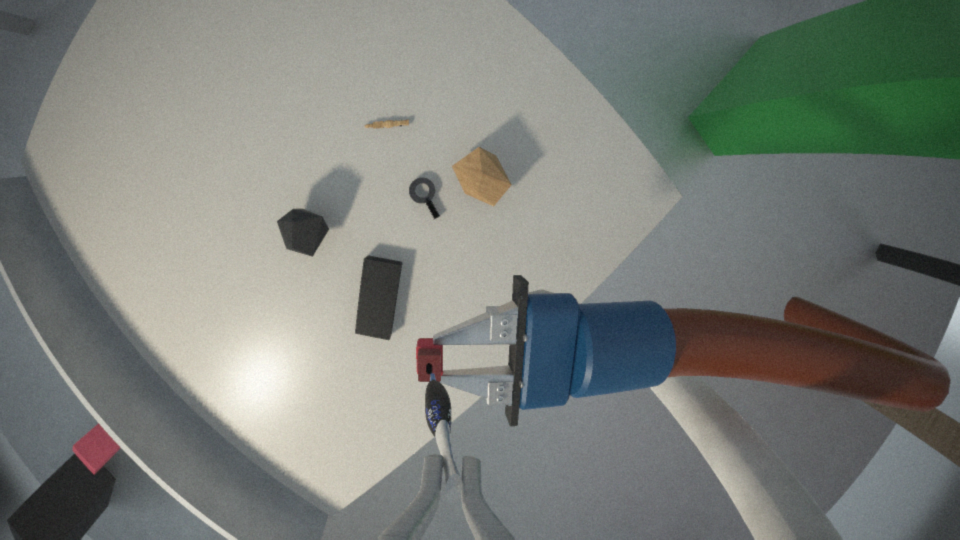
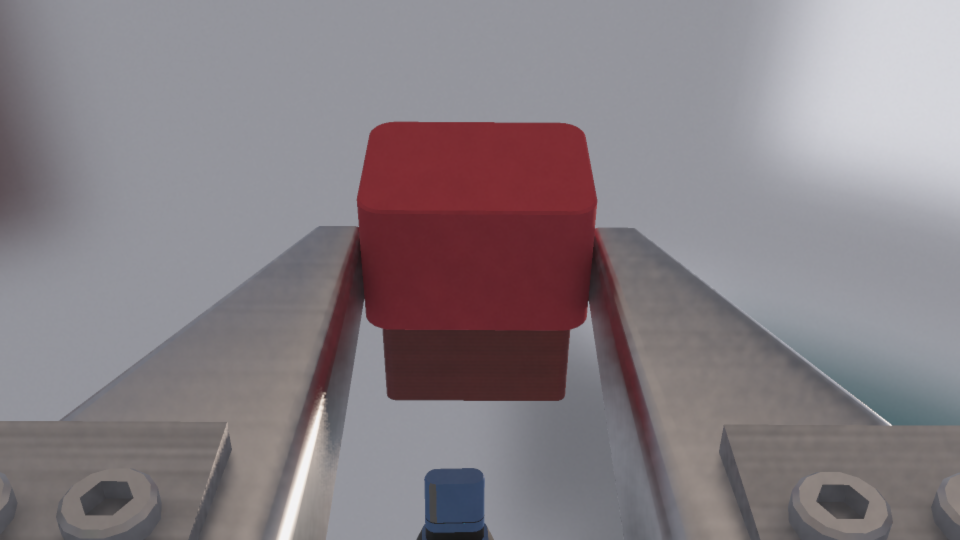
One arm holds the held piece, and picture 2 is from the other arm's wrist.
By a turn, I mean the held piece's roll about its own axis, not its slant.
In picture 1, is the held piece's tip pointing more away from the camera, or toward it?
away
